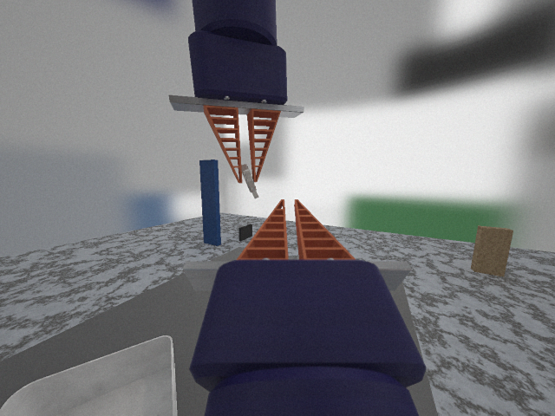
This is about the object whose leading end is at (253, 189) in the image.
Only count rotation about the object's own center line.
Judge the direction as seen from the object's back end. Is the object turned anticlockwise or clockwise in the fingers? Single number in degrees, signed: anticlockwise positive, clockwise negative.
-20

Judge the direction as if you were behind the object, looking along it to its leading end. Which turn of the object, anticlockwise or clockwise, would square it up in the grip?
Anticlockwise

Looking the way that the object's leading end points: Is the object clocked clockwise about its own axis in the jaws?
Yes

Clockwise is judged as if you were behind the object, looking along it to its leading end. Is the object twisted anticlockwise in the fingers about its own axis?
No
